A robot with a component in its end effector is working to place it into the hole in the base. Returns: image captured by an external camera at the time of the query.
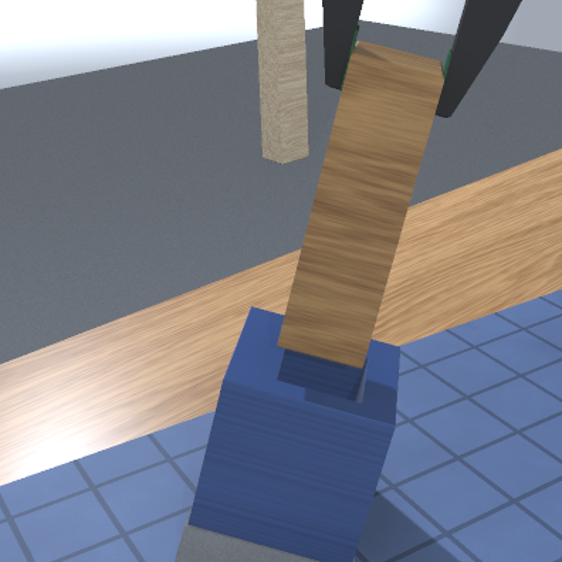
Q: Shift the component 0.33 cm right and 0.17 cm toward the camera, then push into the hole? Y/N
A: No. Swing the component's tail end 3° toward the camera, pivoting on its tip. Then make that move, and guide it straight in.

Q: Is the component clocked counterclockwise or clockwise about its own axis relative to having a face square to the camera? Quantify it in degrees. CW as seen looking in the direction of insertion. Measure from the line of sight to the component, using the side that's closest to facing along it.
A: counterclockwise, 1°
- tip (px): (323, 339)
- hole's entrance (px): (323, 368)
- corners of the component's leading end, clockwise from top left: (289, 312), (363, 332), (359, 368), (279, 347)
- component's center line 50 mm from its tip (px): (354, 221)
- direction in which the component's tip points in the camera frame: [-0.23, 0.93, 0.28]
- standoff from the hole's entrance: 1.12 cm
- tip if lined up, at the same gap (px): (330, 344)
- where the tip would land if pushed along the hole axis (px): (316, 364)
